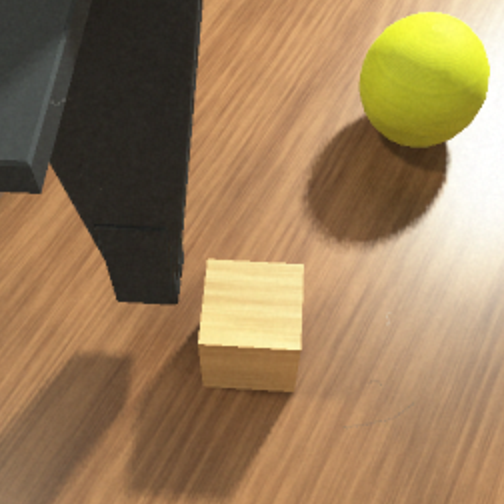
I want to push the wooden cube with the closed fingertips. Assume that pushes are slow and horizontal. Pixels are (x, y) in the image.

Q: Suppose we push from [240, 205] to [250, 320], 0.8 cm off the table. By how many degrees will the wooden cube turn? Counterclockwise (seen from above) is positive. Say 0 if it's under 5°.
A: 0
